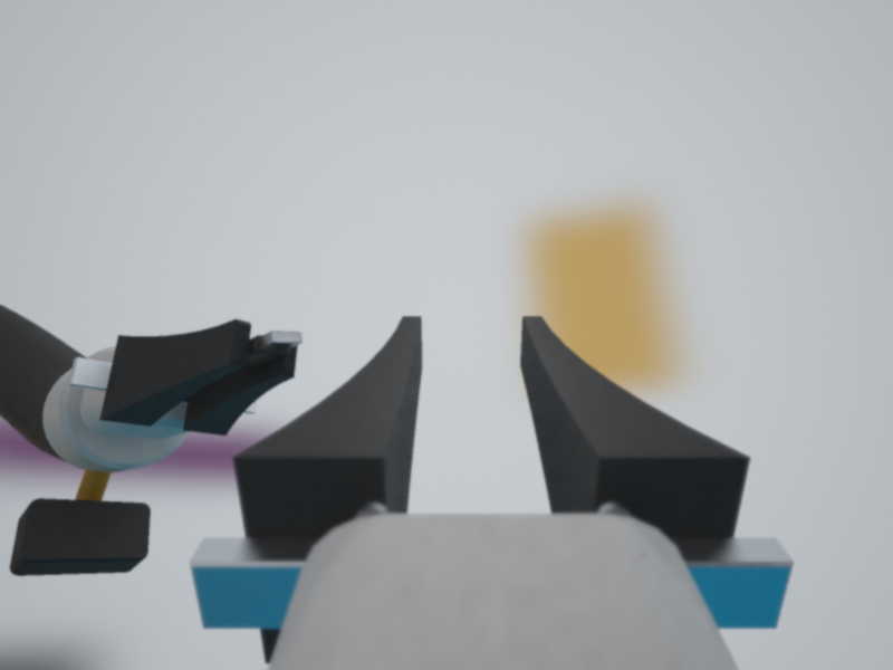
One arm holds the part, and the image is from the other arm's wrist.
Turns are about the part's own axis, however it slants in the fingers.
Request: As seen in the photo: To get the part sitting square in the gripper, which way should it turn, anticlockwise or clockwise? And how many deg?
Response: 12.1 degrees clockwise
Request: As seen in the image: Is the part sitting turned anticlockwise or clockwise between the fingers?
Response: anticlockwise
